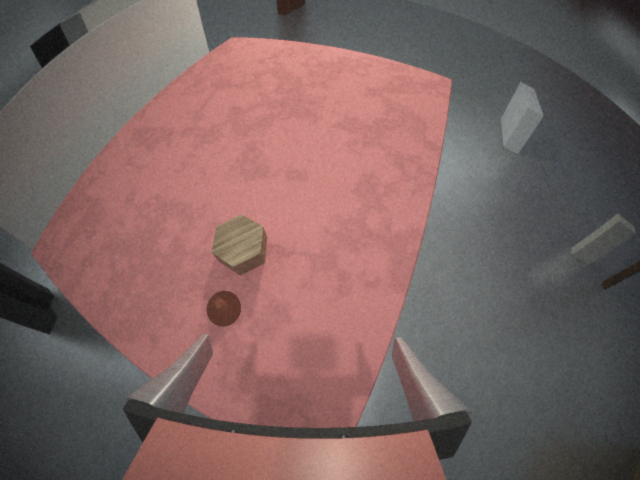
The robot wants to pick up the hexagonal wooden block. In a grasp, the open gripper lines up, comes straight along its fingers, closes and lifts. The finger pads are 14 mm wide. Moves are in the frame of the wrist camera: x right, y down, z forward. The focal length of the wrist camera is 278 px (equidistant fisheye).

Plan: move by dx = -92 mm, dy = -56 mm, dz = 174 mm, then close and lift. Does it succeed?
Yes

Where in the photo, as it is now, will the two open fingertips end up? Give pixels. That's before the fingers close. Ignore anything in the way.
[194, 239] and [271, 239]

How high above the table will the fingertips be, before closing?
12 mm
